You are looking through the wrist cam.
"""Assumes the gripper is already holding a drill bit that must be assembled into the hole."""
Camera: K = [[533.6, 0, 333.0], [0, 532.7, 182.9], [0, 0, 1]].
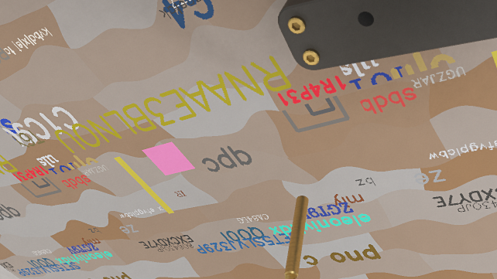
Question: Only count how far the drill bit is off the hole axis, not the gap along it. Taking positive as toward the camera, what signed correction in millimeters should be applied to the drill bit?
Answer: +46.9 mm

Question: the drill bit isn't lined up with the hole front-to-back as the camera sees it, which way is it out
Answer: back, away from the camera

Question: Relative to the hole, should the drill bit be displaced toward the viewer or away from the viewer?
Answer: Toward the viewer

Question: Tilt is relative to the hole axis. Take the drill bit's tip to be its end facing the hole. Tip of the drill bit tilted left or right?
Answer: Left
